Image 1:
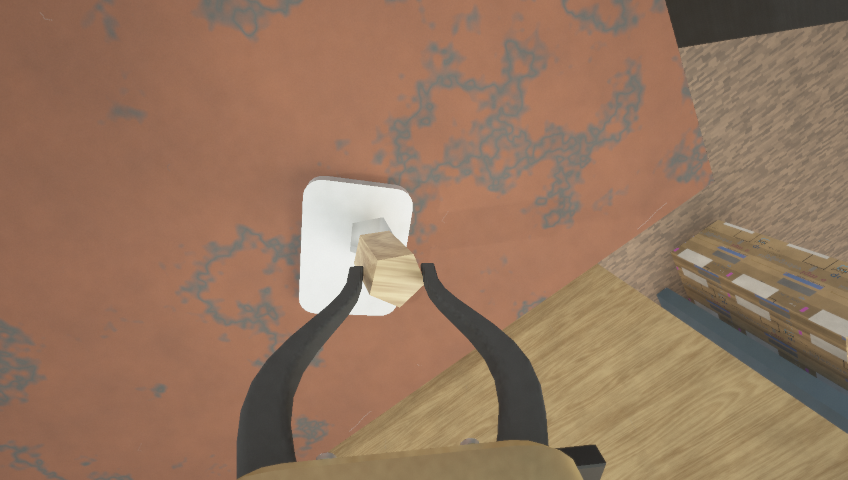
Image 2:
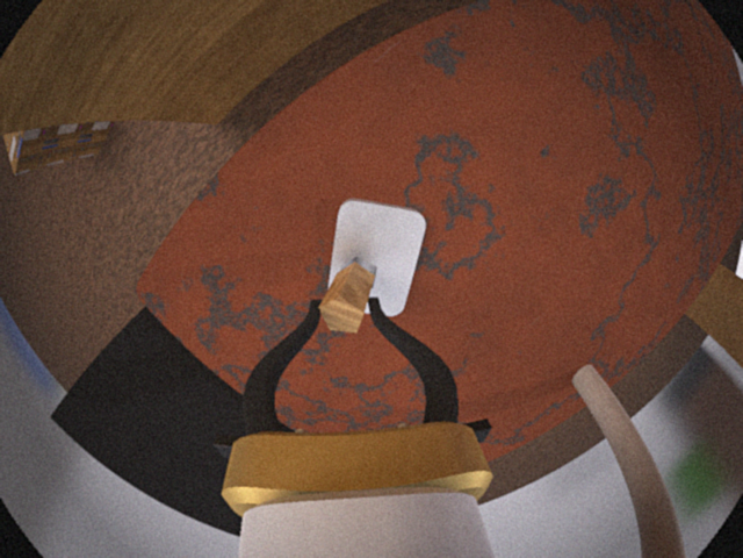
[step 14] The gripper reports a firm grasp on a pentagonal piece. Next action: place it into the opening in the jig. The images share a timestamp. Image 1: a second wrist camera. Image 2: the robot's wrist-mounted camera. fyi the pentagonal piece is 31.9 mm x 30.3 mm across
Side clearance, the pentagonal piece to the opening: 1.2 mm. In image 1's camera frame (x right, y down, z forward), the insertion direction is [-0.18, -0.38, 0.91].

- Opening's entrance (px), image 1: [372, 239]
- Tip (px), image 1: [376, 251]
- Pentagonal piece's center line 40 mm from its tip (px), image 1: [393, 274]
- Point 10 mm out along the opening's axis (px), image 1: [372, 245]
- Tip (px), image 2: [356, 279]
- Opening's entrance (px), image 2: [358, 275]
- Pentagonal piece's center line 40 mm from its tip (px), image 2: [344, 309]
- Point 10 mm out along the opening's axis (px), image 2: [358, 280]
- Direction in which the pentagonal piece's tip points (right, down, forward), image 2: [0.16, -0.51, 0.84]
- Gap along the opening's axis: 15 mm
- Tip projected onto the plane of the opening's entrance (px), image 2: [356, 272]
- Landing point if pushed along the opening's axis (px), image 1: [375, 243]

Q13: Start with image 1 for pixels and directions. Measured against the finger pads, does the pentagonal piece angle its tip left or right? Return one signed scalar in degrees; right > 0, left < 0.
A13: -15

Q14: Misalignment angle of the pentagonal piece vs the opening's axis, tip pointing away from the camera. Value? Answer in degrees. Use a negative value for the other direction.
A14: 4

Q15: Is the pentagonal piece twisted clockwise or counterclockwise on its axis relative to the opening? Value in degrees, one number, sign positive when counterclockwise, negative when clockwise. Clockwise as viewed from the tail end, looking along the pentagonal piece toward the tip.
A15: -7

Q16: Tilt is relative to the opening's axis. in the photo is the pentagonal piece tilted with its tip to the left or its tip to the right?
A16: left

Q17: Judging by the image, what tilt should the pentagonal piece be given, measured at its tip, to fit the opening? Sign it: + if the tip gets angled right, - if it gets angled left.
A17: 11°

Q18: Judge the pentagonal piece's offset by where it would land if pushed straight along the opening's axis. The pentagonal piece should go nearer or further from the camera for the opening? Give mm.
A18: Nearer, 3 mm.

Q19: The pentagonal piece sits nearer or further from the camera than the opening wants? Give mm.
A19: Further, 3 mm.

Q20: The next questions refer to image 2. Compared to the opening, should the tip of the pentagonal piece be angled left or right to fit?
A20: Left.

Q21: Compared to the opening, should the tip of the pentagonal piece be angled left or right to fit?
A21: Left.
